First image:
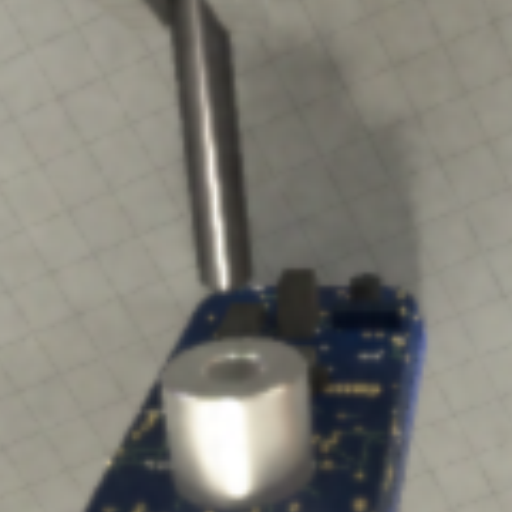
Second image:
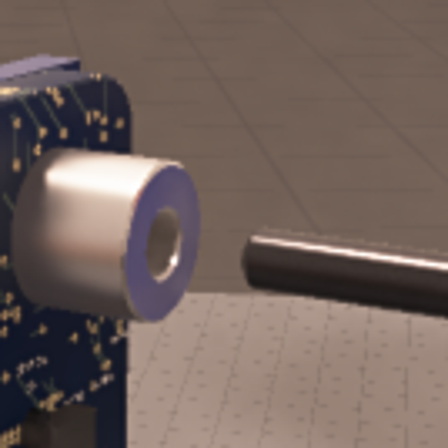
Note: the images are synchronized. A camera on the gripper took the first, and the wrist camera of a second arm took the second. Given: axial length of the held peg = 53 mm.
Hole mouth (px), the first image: (233,367)
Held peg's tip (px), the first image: (227,284)
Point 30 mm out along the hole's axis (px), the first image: (209,142)
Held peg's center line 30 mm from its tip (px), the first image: (202,47)
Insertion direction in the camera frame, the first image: [0.03, 0.92, 0.39]
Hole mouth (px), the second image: (164,244)
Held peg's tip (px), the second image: (250,257)
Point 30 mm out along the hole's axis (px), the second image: (402,279)
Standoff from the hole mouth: 11.5 mm
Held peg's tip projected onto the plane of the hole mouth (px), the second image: (162,244)
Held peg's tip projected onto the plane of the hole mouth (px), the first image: (235,367)
